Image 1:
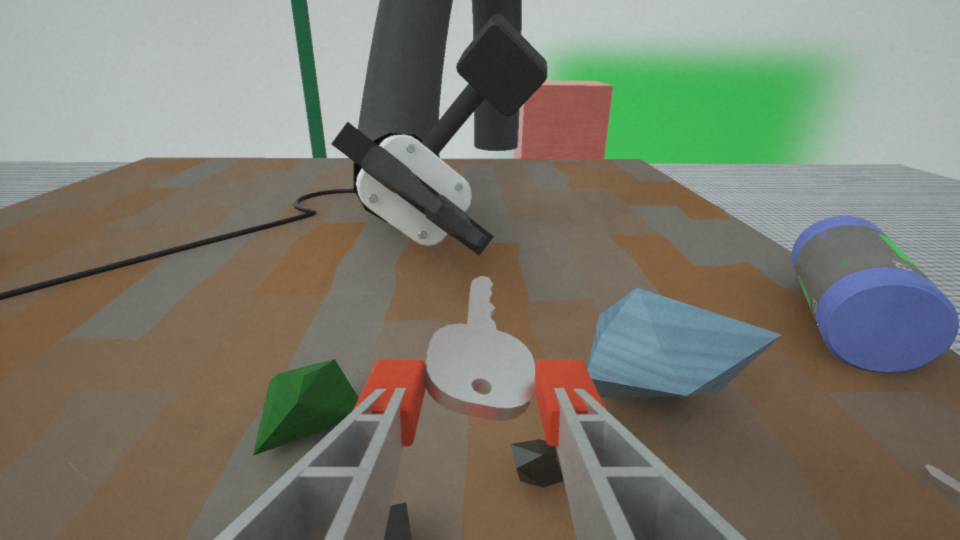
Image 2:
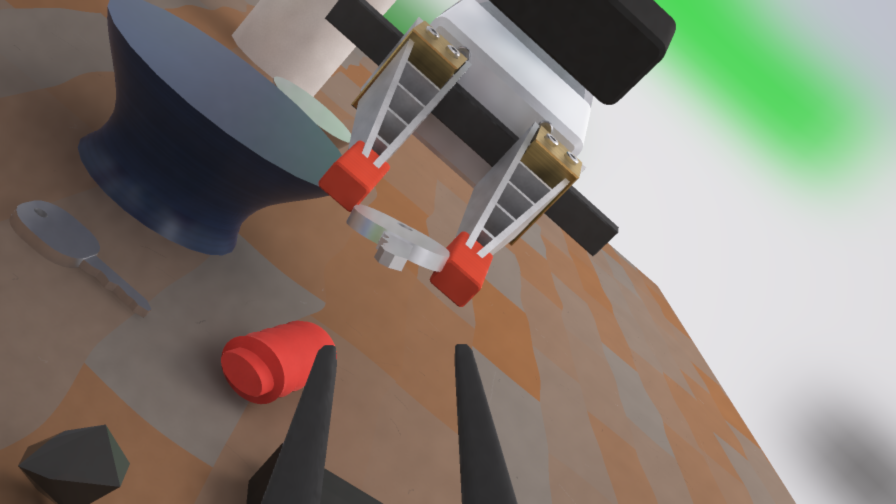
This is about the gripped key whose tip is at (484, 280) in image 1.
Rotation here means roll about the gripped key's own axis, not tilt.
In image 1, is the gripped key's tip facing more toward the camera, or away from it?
away
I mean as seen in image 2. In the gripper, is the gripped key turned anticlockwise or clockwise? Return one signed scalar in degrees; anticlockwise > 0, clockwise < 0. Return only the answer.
+14
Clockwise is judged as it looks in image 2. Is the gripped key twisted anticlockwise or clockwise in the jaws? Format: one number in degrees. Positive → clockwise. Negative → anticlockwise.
-14
